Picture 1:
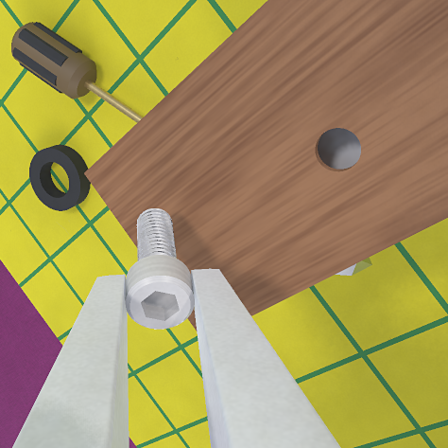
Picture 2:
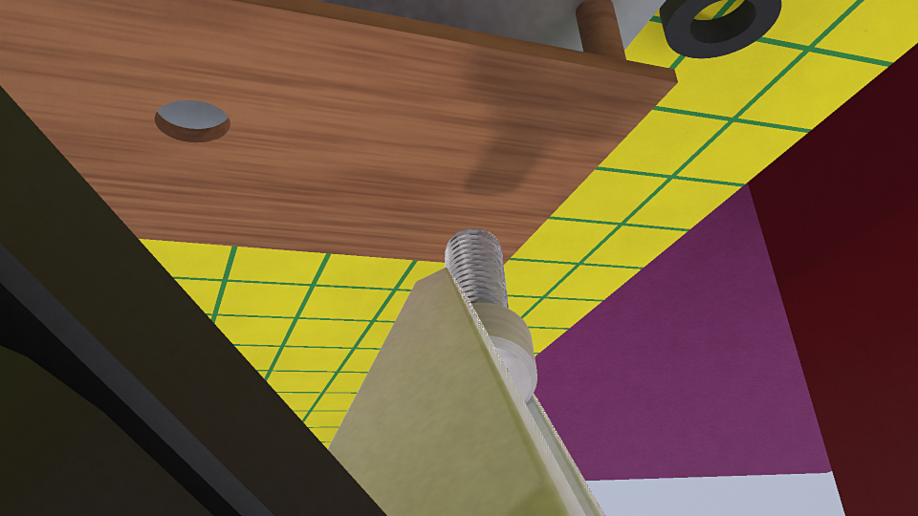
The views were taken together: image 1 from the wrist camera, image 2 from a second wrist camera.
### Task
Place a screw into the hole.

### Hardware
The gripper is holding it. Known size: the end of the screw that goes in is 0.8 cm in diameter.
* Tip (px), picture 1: (154, 222)
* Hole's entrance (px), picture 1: (337, 150)
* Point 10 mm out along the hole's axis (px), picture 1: (325, 162)
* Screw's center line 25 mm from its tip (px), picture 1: (159, 294)
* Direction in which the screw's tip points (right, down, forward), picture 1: [-0.02, -0.53, 0.85]
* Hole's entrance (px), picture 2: (192, 122)
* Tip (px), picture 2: (473, 251)
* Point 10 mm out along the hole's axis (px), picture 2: (190, 196)
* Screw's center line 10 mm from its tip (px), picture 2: (475, 291)
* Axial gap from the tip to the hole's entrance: 0.87 cm
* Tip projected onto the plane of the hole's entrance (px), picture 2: (466, 196)
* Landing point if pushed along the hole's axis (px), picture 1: (172, 210)
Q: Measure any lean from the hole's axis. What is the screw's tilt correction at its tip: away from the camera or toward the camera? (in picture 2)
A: The tip needs 32° toward the camera.
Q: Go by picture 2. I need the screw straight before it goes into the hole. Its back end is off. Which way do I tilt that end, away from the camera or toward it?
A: Away from the camera.
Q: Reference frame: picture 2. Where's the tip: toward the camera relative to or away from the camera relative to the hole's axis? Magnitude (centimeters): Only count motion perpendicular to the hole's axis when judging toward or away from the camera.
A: Away, 2.02 cm
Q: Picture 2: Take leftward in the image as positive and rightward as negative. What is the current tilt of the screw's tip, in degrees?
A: -7°
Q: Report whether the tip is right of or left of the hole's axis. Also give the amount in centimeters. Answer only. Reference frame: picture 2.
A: Right, 3.43 cm
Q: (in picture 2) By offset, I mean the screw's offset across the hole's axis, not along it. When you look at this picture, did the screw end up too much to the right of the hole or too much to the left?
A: right
